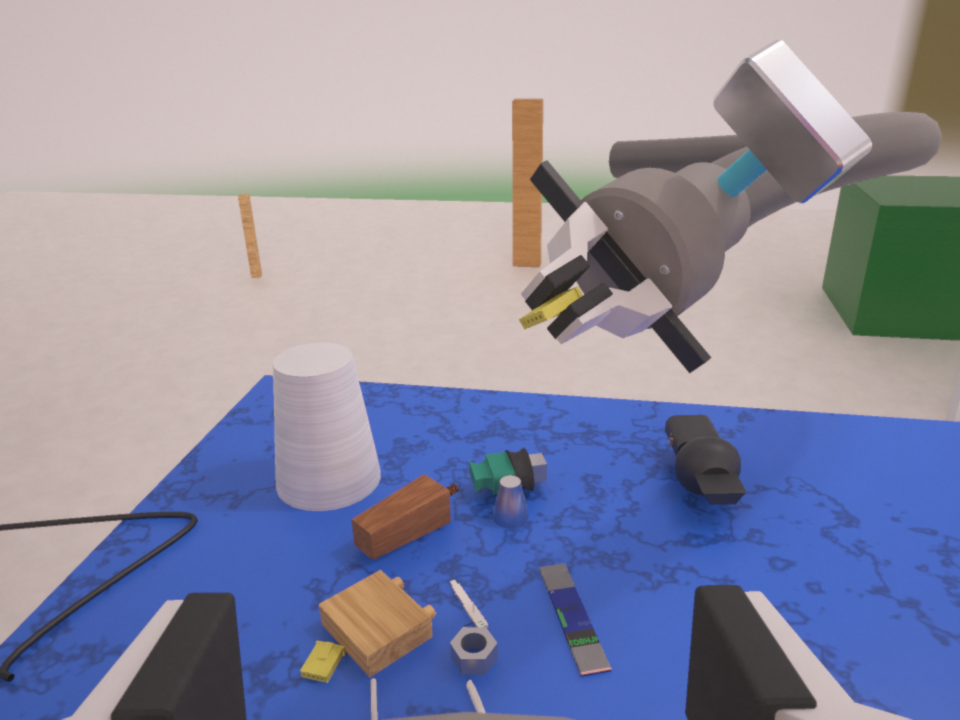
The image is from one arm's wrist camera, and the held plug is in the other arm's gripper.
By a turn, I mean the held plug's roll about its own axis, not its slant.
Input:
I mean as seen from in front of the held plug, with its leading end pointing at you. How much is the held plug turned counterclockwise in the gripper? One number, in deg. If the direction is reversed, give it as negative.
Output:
-15
